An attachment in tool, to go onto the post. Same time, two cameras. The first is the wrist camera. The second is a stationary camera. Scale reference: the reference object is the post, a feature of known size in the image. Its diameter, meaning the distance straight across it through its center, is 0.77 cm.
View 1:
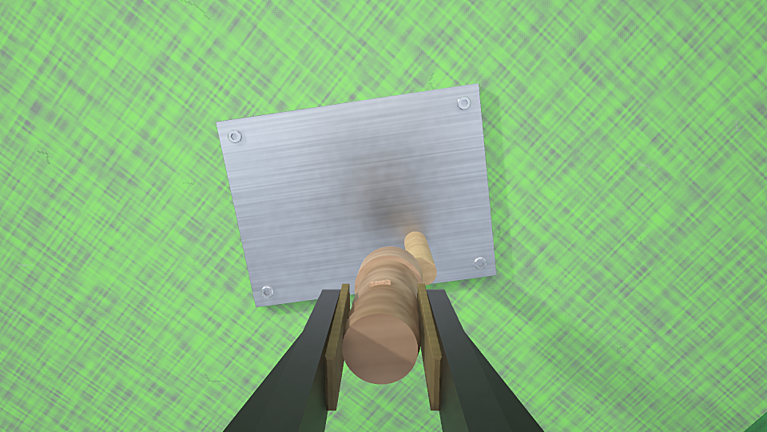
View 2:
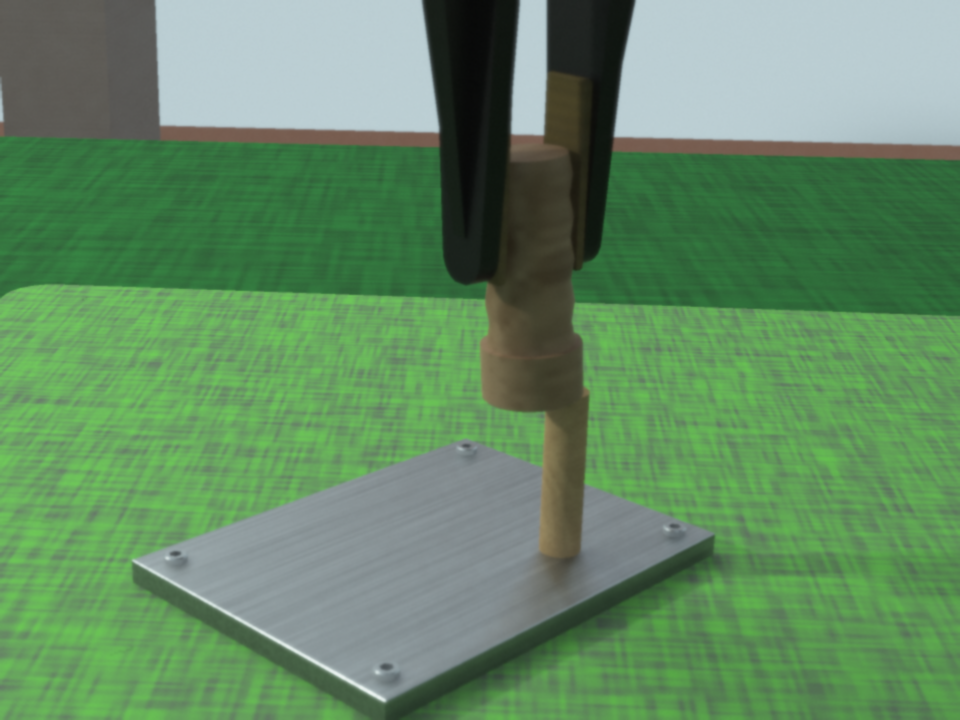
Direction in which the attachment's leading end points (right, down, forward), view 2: [0.04, 0.94, 0.34]
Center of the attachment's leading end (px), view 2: (532, 394)
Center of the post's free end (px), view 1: (422, 272)
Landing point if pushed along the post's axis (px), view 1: (390, 275)
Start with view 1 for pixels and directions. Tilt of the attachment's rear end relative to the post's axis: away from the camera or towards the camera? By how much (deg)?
Towards, 2 degrees
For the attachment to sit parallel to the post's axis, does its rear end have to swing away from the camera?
Yes
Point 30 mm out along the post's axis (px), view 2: (576, 226)
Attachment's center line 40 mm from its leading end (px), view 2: (526, 167)
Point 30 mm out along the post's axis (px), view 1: (434, 319)
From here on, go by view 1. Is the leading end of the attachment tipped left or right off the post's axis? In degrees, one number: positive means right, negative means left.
3
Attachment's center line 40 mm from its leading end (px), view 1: (380, 343)
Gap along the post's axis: 1.5 mm
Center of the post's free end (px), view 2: (568, 390)
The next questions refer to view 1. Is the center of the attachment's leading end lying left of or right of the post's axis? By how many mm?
Left, 9.1 mm
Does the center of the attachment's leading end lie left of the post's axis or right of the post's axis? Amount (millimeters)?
Left, 9.1 mm
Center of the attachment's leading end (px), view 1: (390, 277)
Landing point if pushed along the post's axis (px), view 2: (532, 402)
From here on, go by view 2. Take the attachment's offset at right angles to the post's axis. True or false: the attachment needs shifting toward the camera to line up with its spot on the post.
False
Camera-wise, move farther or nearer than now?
Farther
